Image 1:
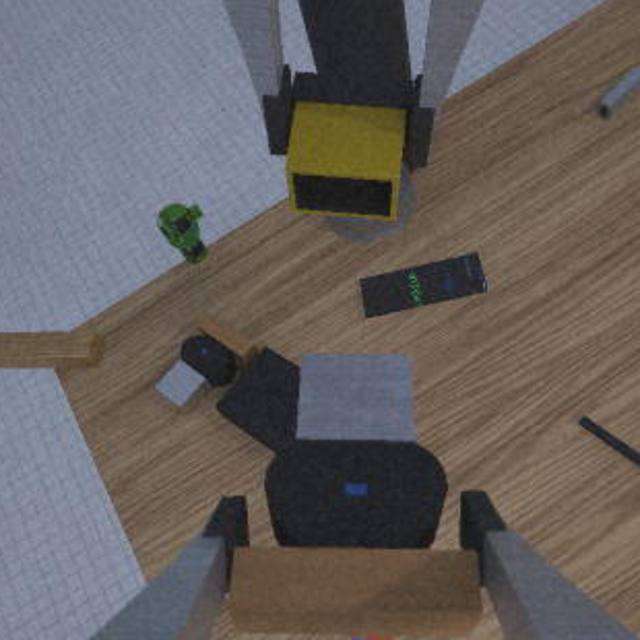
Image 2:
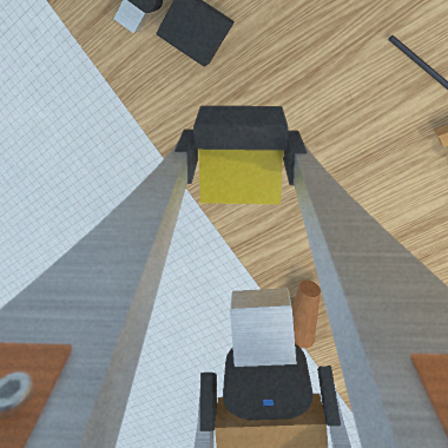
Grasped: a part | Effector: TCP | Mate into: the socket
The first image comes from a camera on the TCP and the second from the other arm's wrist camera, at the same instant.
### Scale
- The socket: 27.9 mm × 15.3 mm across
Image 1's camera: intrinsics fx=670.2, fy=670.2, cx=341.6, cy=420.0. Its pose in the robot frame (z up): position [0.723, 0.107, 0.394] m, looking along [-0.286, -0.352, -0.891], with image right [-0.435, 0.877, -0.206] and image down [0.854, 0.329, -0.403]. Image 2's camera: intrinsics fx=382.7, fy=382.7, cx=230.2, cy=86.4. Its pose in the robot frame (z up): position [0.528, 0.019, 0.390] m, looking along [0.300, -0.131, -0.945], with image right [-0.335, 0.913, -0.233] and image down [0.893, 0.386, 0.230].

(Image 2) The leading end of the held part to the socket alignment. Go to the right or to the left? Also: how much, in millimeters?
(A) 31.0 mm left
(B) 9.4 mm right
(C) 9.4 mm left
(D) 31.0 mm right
C
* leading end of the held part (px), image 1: [356, 370]
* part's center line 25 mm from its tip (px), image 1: [355, 453]
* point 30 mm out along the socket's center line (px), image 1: [330, 286]
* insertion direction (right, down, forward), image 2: [0.00, -0.96, -0.28]
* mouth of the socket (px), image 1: [342, 195]
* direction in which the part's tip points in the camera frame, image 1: [0.02, -0.82, 0.57]
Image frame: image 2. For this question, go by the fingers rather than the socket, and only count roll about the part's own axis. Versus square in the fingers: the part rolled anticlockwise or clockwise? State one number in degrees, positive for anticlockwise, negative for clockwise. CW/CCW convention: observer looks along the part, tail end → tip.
-1
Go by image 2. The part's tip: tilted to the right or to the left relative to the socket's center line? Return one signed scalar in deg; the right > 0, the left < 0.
-6
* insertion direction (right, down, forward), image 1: [0.11, -0.93, 0.35]
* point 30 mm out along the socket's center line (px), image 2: [239, 251]
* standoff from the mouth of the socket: 54.6 mm
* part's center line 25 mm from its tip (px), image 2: [264, 351]
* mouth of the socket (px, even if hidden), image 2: [240, 191]
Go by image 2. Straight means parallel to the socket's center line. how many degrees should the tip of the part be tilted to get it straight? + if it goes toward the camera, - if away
+14°
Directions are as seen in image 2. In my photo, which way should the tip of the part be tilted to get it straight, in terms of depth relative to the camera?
Toward the camera
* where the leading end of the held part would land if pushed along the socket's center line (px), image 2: [262, 192]
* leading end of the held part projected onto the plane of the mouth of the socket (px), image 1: [375, 197]
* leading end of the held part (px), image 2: [260, 297]
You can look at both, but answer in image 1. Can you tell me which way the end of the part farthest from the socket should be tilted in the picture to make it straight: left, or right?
Left
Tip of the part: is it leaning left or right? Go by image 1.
Left.
